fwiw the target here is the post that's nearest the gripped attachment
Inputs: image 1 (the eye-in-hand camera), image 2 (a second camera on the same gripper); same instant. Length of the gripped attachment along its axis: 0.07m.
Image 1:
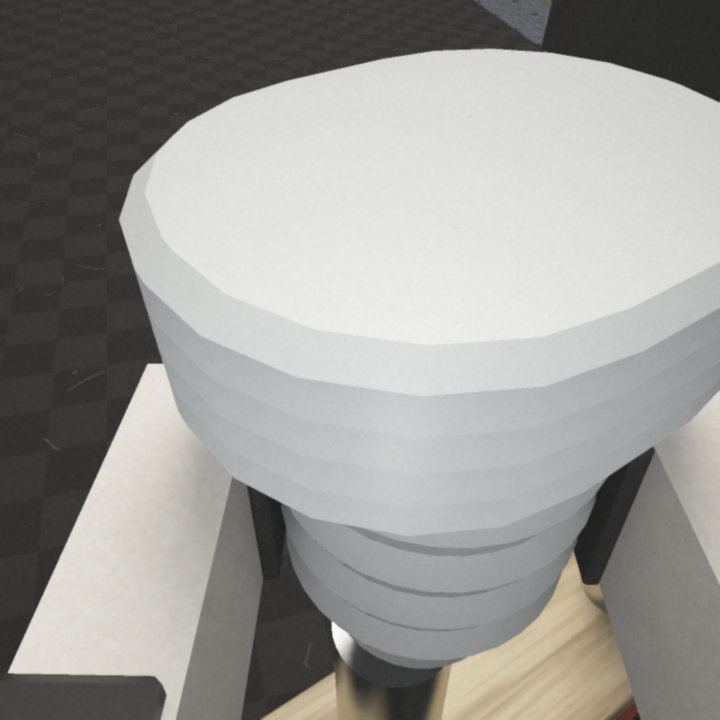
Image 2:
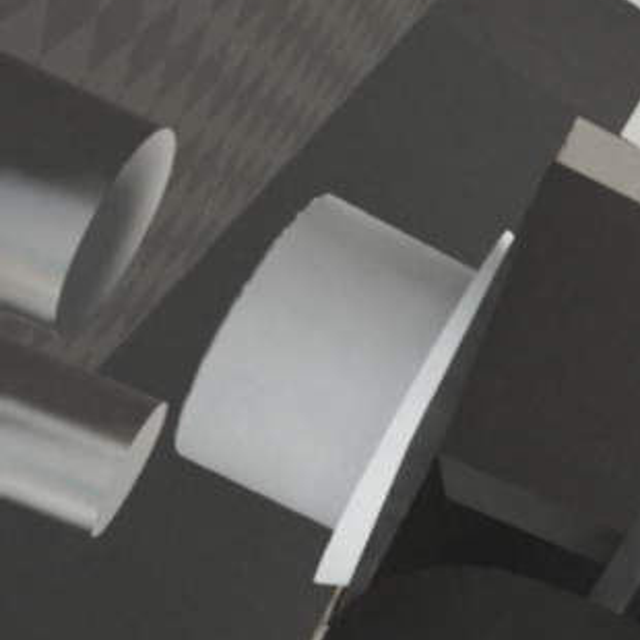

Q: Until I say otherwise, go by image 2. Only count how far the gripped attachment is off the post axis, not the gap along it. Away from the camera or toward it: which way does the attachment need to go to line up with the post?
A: toward

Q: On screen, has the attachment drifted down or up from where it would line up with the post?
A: Down

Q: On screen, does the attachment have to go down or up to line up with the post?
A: Up

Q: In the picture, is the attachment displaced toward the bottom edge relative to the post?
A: Yes

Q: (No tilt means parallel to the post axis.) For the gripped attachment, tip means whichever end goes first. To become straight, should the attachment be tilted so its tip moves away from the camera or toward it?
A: It should be tilted so its tip moves toward the camera.

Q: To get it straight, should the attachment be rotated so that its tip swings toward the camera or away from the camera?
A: Toward the camera

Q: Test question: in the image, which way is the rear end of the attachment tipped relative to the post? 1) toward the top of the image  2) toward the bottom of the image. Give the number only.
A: 2

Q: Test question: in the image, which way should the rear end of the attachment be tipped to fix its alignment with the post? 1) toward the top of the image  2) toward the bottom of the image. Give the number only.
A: 1
